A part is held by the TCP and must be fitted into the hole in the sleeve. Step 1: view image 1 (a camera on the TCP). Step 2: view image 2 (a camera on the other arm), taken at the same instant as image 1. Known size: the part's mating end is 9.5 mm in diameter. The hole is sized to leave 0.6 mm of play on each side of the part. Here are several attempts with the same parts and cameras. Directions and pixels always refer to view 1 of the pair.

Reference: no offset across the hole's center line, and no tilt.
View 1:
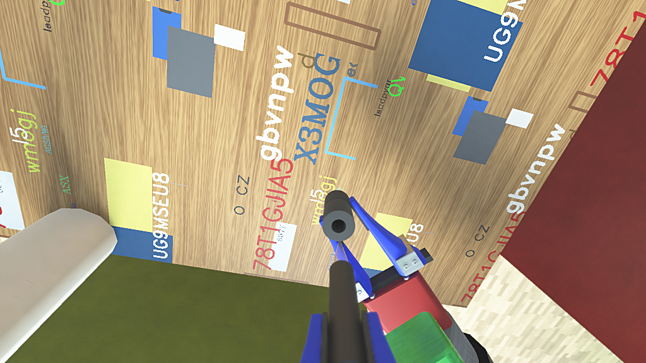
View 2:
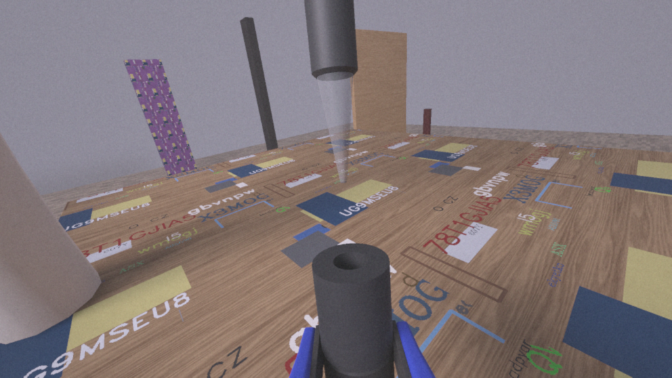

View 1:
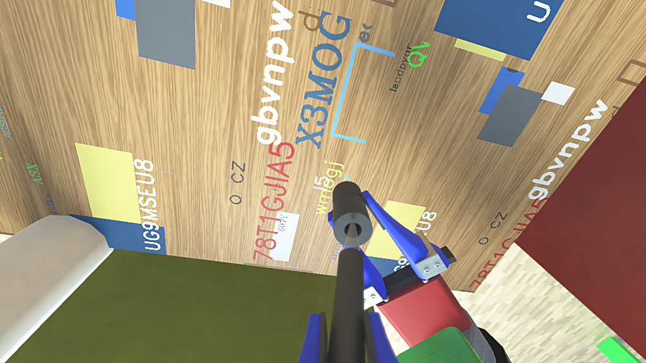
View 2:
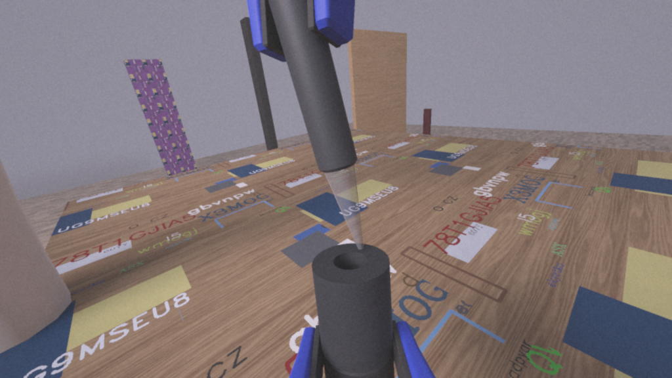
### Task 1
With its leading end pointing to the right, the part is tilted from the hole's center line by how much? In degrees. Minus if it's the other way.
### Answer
8

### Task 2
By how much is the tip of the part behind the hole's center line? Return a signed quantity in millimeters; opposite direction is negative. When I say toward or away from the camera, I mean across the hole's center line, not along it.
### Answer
-7
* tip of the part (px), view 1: (352, 220)
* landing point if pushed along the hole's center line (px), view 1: (352, 219)
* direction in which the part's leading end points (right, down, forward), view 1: [0.14, -0.47, 0.87]

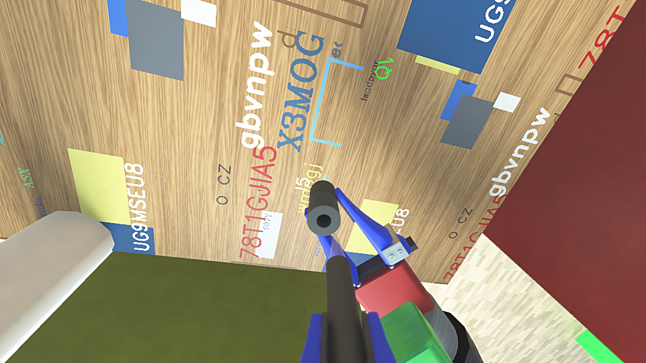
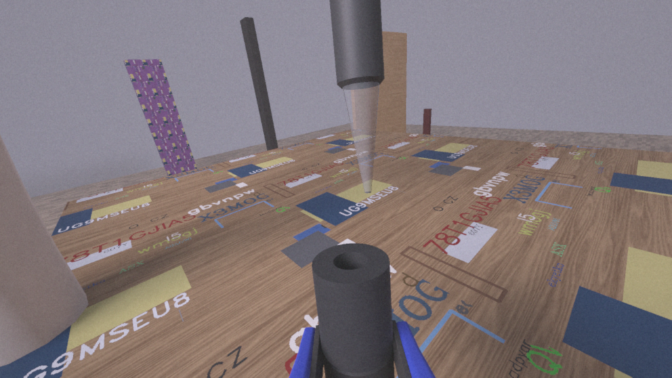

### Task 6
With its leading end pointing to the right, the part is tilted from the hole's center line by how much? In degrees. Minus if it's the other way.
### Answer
1

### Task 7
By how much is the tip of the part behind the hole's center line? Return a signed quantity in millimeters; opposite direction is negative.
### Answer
-2
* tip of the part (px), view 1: (334, 234)
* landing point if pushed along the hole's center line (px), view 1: (332, 217)
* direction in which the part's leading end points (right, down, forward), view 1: [-0.01, -0.32, 0.95]

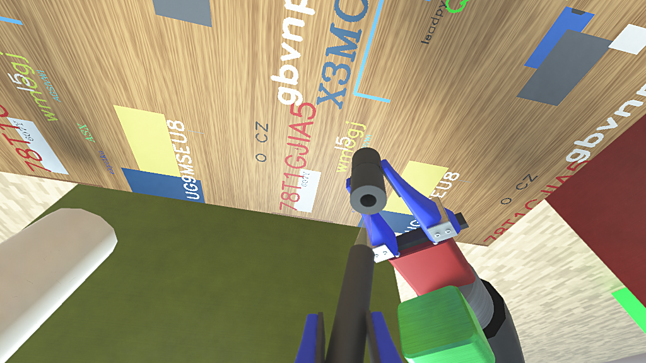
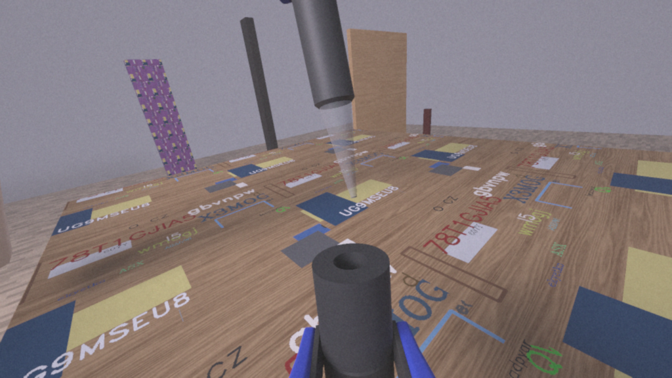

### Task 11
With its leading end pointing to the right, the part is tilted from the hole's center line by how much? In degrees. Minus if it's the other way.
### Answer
8

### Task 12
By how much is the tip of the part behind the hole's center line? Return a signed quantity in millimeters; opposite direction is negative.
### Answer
-6
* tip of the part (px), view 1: (368, 212)
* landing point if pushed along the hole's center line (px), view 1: (367, 193)
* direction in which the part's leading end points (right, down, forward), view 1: [0.26, -0.55, 0.79]
